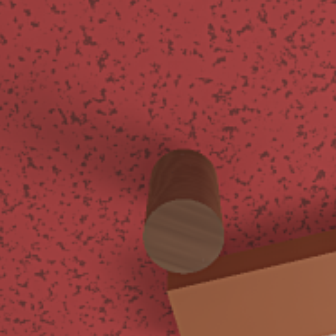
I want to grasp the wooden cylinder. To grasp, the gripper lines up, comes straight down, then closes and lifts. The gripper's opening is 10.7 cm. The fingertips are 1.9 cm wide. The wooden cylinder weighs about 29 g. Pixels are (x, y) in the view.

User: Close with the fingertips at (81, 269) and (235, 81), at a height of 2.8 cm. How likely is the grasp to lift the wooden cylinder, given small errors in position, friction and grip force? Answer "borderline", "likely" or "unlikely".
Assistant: borderline
